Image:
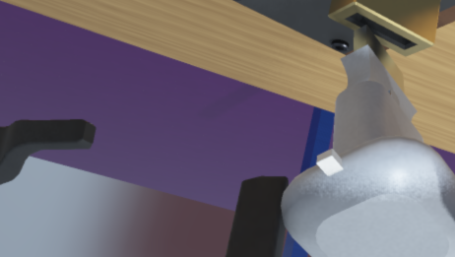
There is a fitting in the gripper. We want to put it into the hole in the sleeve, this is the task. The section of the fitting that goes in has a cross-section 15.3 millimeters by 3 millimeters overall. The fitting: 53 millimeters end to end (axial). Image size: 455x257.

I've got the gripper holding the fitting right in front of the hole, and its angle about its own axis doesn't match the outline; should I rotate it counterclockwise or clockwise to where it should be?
Rotate it 18° counterclockwise.
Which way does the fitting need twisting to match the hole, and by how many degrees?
Counterclockwise, 18°
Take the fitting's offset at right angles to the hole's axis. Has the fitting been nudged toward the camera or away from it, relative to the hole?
Away from it
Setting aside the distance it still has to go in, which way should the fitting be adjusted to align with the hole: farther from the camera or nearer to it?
Nearer
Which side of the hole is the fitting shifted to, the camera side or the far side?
The far side, 1.9 mm.
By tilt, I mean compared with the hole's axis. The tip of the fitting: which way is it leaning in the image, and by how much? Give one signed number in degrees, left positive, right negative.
6°
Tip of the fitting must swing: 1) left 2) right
2
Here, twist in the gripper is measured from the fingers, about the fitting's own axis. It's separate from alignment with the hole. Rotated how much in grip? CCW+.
+31°
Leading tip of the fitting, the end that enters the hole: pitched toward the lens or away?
Away
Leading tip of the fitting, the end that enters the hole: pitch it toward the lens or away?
Toward the lens
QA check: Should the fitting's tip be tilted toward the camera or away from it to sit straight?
The tip should be tilted 30° toward the camera.
